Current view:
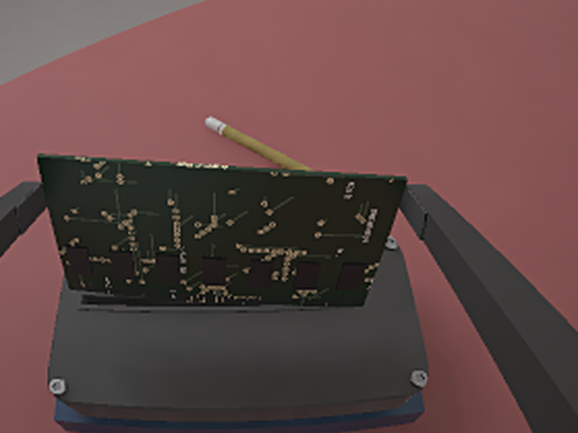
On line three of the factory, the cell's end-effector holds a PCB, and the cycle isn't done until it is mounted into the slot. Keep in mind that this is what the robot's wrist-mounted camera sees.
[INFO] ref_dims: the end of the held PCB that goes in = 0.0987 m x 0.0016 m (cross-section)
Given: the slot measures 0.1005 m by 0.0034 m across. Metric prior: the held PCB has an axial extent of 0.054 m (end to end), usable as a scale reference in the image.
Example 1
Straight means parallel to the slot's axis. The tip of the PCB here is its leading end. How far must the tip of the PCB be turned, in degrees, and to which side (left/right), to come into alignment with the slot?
5 degrees, right

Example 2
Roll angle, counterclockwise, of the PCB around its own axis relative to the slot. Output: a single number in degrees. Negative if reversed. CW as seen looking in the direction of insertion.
-2

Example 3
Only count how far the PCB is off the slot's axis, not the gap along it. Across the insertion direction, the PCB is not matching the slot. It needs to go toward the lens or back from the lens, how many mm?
Back from the lens, 6.6 mm.

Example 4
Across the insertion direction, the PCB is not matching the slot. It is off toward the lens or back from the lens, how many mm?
Toward the lens, 6.6 mm.

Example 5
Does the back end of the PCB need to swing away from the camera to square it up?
No
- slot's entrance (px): [217, 302]
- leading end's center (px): [215, 301]
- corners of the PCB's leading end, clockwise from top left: [77, 287], [354, 303], [355, 307], [76, 290]
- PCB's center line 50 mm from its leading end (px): [220, 179]
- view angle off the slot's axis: 25 degrees
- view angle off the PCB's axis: 38 degrees
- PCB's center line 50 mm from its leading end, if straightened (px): [206, 212]
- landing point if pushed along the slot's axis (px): [217, 318]
